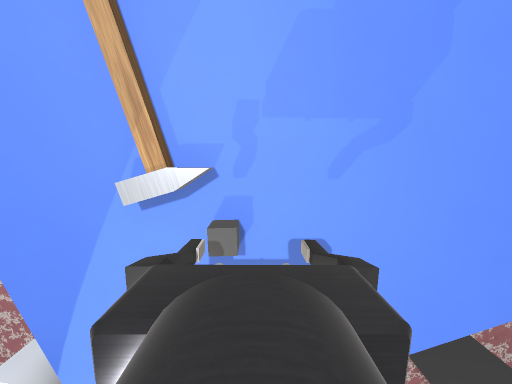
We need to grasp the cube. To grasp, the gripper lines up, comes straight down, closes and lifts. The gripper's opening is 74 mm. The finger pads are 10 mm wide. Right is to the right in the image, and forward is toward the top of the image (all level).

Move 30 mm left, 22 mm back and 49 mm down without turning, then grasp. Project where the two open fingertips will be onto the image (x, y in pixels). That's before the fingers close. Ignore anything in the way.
[187, 246] and [259, 246]

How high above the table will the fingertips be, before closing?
4 mm

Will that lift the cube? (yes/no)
yes

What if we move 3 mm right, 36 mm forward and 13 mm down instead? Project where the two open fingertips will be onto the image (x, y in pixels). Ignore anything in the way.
[210, 196] and [302, 197]

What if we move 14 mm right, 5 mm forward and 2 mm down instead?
[223, 238] and [318, 238]

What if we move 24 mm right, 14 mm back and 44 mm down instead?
[240, 240] and [314, 241]

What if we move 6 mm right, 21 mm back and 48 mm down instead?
[222, 246] and [294, 246]

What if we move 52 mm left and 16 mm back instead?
[139, 265] and [234, 266]

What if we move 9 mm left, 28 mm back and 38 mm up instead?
[177, 314] and [299, 314]
